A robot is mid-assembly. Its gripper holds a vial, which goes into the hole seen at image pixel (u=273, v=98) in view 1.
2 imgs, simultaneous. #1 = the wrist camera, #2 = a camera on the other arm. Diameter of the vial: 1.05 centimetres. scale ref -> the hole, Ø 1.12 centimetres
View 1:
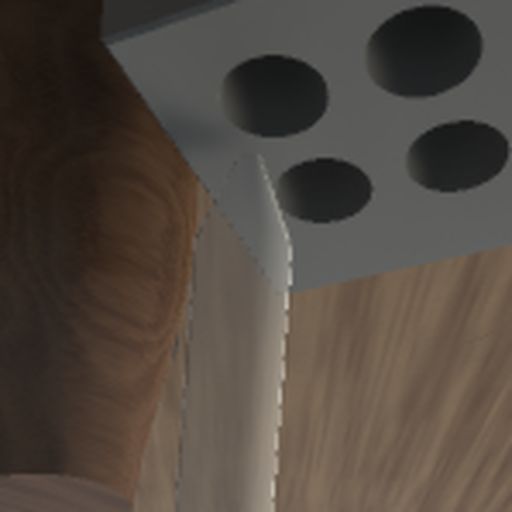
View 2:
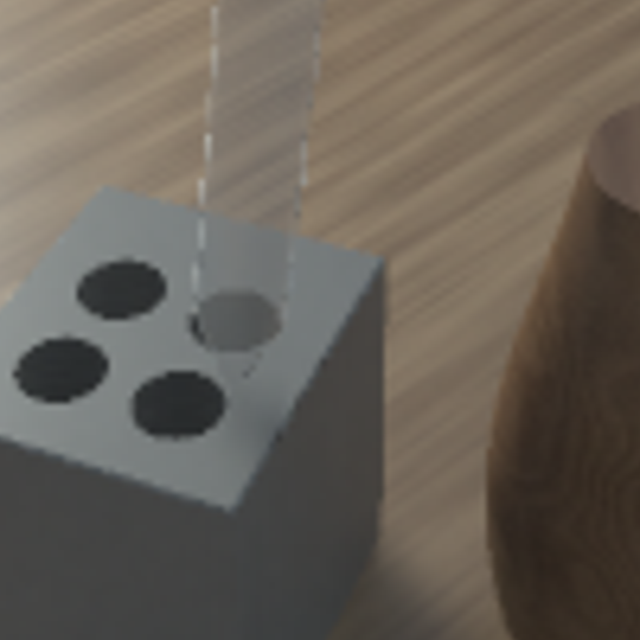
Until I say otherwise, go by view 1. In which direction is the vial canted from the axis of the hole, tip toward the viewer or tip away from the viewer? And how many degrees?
6 deg toward

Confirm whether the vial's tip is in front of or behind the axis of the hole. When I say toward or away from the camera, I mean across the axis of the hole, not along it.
behind

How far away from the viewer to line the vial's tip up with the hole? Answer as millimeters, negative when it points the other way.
-6.7

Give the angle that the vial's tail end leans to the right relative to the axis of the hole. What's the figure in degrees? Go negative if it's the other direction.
-3

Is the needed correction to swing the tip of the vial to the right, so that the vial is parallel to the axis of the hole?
no

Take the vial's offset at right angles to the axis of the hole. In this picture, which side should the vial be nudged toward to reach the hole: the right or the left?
It should be nudged toward the right.

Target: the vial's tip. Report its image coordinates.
(249, 159)

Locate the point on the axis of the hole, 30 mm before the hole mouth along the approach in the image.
(268, 375)

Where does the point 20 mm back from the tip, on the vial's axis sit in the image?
(236, 342)

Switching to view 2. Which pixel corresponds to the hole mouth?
(178, 404)

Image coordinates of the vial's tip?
(234, 375)

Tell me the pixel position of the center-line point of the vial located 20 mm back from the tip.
(247, 239)

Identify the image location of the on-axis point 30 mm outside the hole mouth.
(158, 201)

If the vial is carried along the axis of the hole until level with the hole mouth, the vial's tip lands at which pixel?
(234, 386)

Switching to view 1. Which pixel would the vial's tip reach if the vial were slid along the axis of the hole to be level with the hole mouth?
(250, 144)

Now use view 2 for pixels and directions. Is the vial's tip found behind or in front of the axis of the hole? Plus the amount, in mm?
2.2 mm behind
